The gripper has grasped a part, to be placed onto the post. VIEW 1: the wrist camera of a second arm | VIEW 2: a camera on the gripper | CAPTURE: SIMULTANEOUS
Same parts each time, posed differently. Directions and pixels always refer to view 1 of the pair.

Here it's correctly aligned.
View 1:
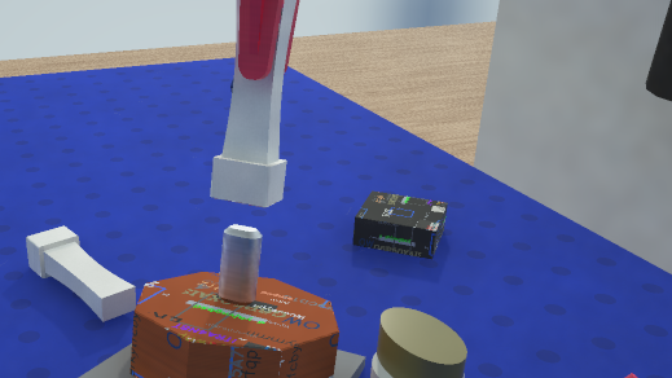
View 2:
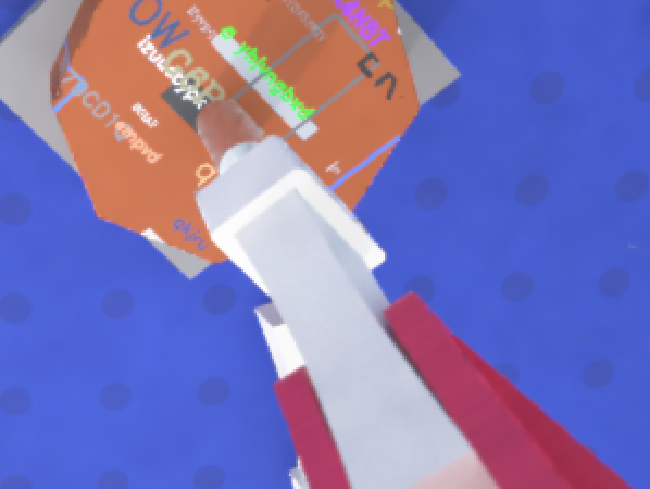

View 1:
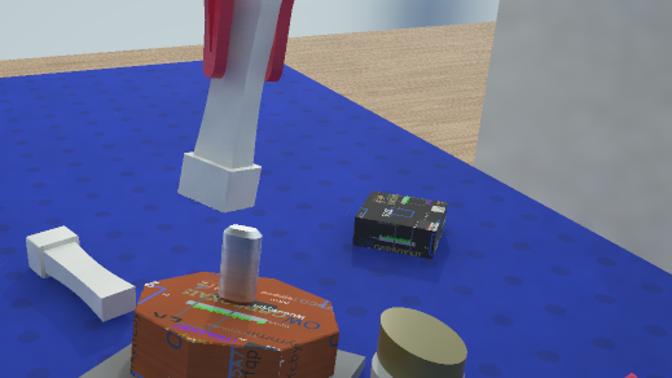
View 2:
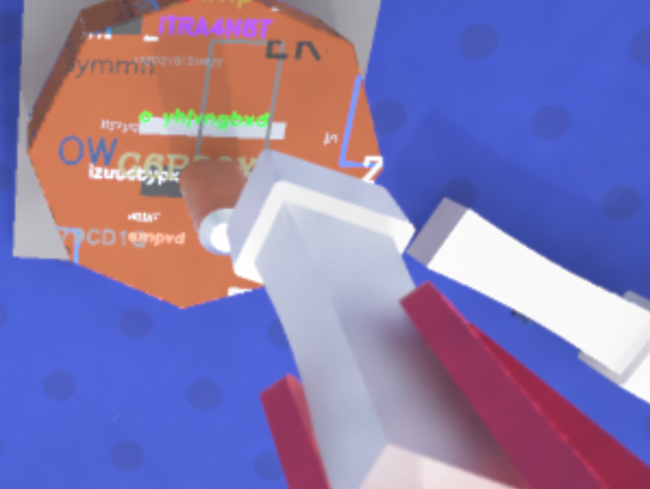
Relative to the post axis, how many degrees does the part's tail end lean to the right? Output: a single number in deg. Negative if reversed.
5
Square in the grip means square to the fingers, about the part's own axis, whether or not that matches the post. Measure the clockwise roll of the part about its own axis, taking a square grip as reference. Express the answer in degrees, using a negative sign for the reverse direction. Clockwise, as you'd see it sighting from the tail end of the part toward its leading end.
-28
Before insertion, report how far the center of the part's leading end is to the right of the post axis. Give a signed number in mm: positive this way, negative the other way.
-10.5
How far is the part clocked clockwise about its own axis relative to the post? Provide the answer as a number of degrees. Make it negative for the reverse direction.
15

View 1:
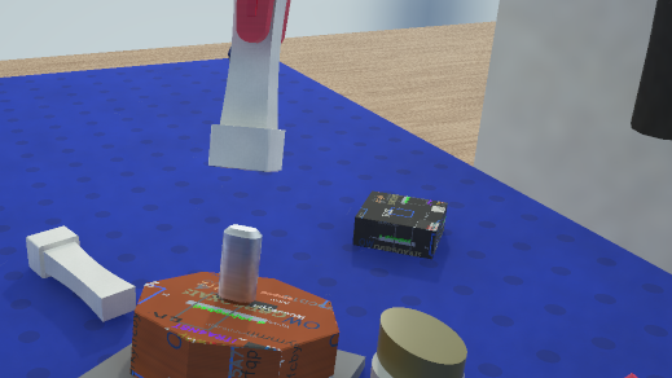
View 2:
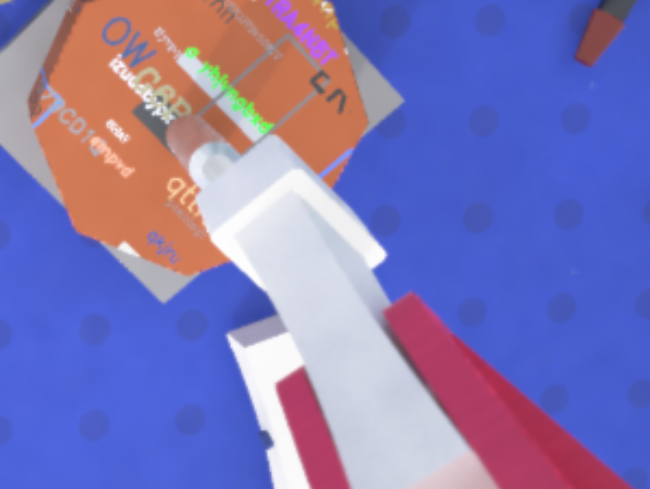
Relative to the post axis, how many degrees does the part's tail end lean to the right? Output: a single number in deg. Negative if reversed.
-1
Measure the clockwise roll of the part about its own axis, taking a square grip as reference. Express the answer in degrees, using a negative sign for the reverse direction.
-1
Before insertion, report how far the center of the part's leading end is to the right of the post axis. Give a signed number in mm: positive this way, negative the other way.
-1.5
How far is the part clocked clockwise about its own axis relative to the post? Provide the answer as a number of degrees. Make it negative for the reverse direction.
-1

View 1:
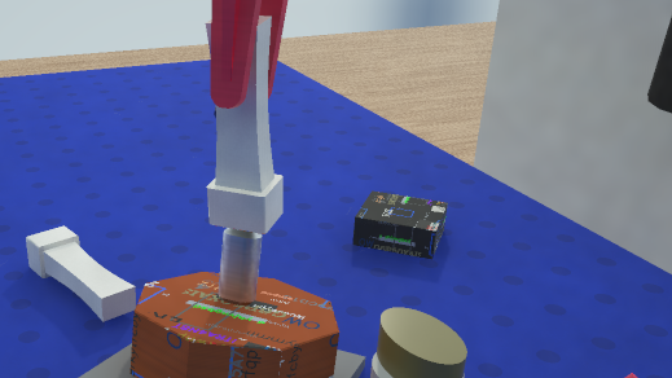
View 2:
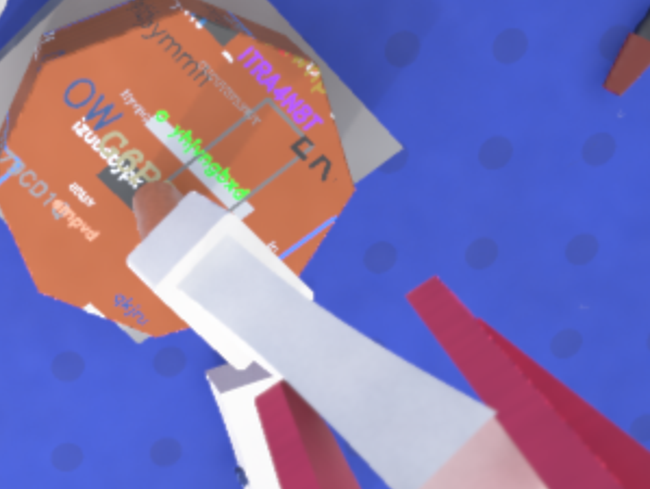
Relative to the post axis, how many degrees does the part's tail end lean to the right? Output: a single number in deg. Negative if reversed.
-7
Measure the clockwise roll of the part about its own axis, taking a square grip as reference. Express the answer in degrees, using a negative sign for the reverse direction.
0
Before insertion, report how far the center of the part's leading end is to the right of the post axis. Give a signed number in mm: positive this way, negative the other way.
0.6
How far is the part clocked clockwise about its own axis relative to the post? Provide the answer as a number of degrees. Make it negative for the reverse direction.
0

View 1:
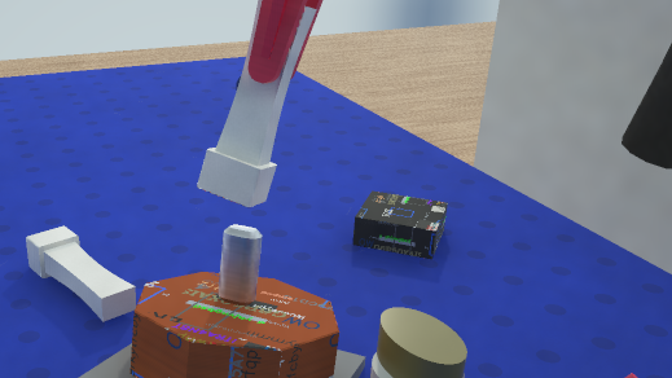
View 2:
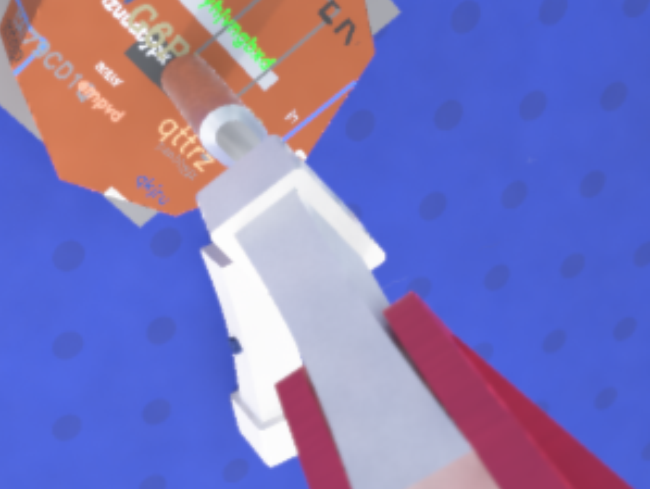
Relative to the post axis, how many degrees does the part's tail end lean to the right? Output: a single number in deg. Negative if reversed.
11
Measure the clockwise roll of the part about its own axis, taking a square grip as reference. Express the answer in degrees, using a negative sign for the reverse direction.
0
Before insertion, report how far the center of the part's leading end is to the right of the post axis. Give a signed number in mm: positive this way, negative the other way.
-5.4
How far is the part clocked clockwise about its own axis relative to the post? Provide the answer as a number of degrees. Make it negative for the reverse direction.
0
